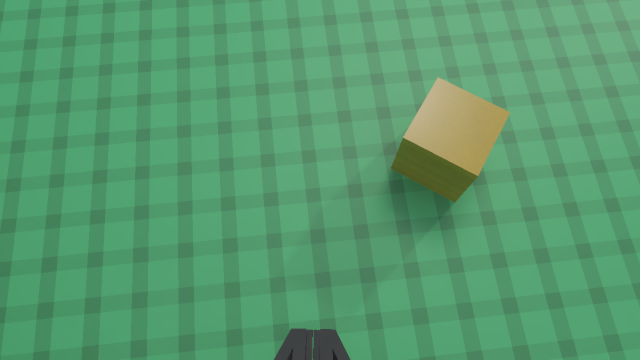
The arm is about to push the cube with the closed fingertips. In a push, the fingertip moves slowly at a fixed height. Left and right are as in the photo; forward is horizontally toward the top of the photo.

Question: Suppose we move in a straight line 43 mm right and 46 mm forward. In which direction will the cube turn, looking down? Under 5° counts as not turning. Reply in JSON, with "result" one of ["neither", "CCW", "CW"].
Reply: {"result": "CCW"}

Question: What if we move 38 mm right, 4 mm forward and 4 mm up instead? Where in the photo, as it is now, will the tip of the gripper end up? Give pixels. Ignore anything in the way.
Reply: (458, 323)

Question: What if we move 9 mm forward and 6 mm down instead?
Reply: (313, 307)
